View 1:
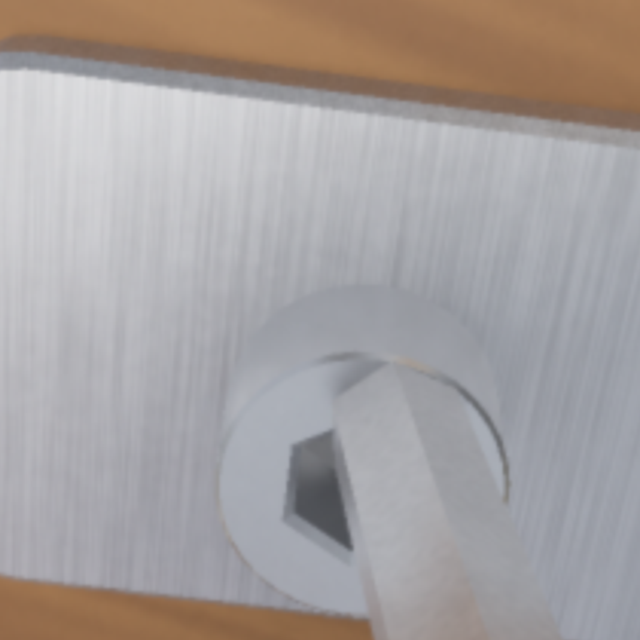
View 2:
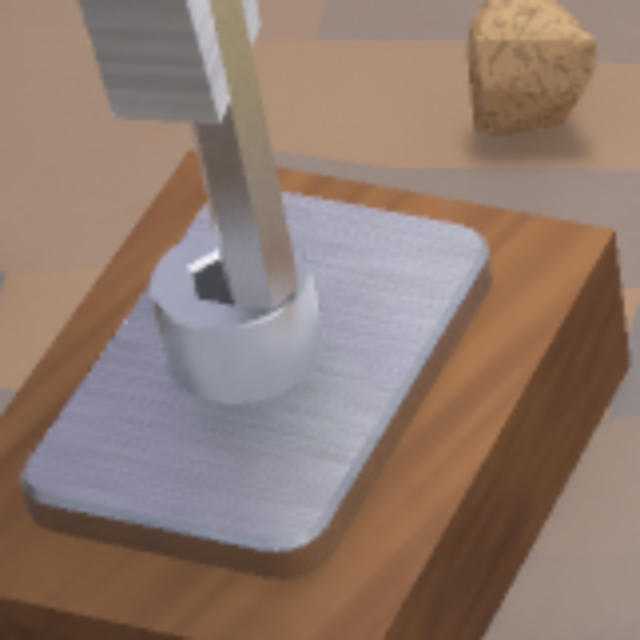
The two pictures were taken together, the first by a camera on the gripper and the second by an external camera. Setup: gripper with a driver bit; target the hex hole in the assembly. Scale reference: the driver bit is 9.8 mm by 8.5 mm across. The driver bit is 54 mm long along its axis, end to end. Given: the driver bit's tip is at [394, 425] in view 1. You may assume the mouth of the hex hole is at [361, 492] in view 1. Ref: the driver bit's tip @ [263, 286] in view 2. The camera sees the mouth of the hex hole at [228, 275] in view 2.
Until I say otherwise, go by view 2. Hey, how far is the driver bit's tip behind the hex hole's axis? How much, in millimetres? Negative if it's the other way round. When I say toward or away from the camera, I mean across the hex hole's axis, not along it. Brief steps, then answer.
View 2: tip at [263, 286], hex hole at [228, 275]
View 1: tip at [394, 425], hex hole at [361, 492]
Let g be the gap along the axis, d the offset away from view 2's camera, and s the offset to the right in view 2
s ≈ 4.0 mm
In view 2 it looks -2.2 mm out along the axis: 0.78 g + 0.63 d = -2.2
In view 1 it looks 2.2 mm across the axis (right is positive): -0.91 d - 0.42 s = 2.2
Solving: g = 0.6 mm, d = -4.3 mm
Answer: -4.3
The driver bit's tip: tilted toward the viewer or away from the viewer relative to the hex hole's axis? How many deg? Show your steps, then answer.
Tip at [263, 286]
20 mm back along its center line: [239, 175]
If it were straight, that would be at [236, 163]
The difference has a component of 11.8 px toward the viewer
At about 4.98 px/mm, that's 11.8 / 4.98 = 2.4 mm
Its rear end leans asin(2.4 / 20) = 7° that way, so its tip points away from the viewer
Answer: away, 7 deg
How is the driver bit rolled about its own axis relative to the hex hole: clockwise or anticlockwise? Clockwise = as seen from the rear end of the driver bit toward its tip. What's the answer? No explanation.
anticlockwise
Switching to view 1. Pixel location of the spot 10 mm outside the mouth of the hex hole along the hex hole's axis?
[361, 564]
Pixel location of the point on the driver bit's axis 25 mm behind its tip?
[450, 600]
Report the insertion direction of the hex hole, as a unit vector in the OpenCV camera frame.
[0.02, -0.55, 0.84]
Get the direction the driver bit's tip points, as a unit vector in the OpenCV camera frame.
[-0.08, -0.50, 0.86]
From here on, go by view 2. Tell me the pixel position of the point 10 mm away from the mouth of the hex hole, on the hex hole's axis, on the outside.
[215, 215]
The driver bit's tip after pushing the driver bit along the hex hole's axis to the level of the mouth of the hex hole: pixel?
[264, 290]
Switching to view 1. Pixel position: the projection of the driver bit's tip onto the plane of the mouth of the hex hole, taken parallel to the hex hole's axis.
[394, 421]
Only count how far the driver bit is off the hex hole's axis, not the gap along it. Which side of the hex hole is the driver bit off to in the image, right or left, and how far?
Right, 2.4 mm
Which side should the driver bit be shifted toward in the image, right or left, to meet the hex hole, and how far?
Left, 2.4 mm
